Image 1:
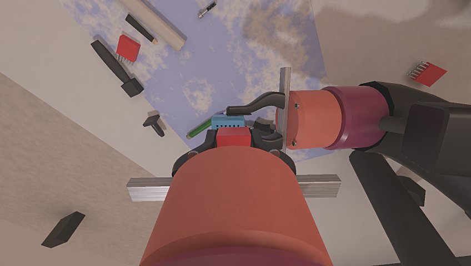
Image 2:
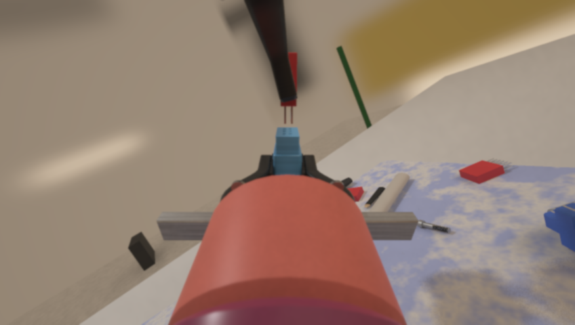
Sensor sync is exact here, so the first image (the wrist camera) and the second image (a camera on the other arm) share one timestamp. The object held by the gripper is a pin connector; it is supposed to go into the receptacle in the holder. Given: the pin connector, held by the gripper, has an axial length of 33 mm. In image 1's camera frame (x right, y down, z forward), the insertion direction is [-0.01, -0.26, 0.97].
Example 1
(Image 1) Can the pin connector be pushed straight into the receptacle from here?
No. Move the pin connector 4.8 mm left and 0.6 mm down in the image. Then slide it straight in.
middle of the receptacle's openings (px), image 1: (227, 128)
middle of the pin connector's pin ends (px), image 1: (233, 129)
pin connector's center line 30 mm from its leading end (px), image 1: (233, 140)
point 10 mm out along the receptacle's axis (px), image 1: (227, 131)
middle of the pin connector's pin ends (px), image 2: (288, 121)
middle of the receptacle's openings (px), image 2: (287, 131)
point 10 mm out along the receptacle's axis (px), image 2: (287, 114)
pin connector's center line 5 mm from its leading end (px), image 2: (288, 111)
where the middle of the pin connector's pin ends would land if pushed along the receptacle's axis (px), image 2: (288, 133)
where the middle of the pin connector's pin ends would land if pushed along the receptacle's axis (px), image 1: (233, 127)
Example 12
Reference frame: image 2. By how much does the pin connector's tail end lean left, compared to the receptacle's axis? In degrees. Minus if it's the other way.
0.0
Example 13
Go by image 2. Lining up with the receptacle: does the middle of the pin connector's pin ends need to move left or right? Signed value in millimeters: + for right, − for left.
-0.5
